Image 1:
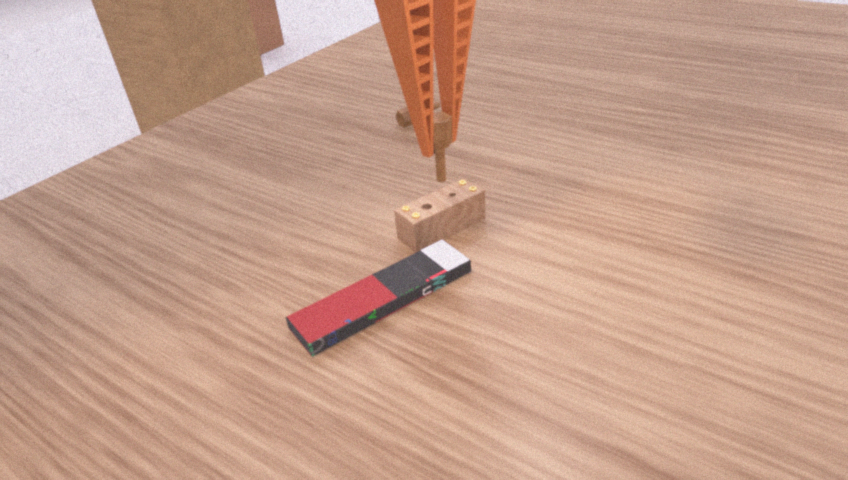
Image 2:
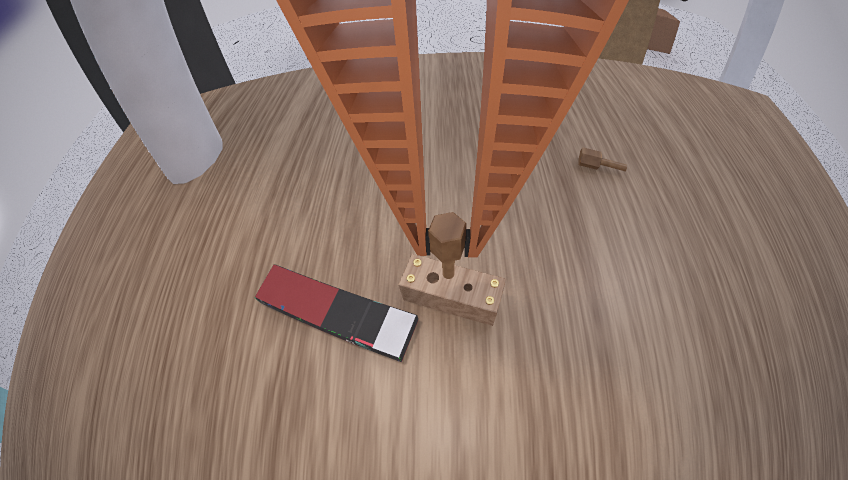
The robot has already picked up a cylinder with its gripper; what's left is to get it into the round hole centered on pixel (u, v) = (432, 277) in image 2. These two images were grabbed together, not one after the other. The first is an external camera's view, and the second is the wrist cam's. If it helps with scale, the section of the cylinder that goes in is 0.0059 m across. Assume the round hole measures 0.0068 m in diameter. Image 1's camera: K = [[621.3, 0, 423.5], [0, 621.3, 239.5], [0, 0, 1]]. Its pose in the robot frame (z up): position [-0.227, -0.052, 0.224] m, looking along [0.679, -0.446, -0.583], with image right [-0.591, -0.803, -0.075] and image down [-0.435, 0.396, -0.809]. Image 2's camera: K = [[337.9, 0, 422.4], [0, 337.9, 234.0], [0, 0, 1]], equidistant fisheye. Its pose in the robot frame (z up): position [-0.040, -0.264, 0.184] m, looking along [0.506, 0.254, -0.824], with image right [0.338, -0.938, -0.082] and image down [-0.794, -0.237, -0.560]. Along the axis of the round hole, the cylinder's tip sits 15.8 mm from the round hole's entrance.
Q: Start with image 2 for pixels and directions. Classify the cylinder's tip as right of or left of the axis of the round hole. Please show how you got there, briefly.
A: Tip at [448, 273], round hole at [432, 277]
Gap along the axis ≈ 15.8 mm
Pushed straight in, it lands at [449, 287]
Its miss has a component of 15.3 px right
Scale that way ≈ 1.87 px/mm
Offset = 15.3 / 1.87 = 8.2 mm
Final answer: right
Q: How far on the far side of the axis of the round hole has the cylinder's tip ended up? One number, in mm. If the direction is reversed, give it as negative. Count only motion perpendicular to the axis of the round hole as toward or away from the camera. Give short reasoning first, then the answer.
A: Image 2: tip at [448, 273], round hole at [432, 277]
Image 1: tip at [441, 179], round hole at [426, 206]
Let g be the gap along the axis, d the offset away from image 2's camera, and s the offset to the right in image 2
s ≈ 8.2 mm
In image 2 it looks 1.0 mm out along the axis: 0.45 g + 0.89 d - 0.04 s = 1.0
In image 1 it looks 15.0 mm out along the axis: 0.84 g + 0.3 d + 0.45 s = 15.0
Solving: g = 15.8 mm, d = -6.5 mm
Final answer: -6.5
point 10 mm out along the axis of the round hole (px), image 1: [425, 192]
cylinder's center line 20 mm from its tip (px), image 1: [439, 149]
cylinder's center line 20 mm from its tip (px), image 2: [448, 252]
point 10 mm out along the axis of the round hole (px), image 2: [431, 269]
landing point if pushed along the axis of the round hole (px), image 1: [442, 202]
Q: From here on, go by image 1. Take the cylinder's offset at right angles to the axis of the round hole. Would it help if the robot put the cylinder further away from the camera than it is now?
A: No
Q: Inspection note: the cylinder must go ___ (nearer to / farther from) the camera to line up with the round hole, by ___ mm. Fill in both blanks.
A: Nearer to, 3.3 mm
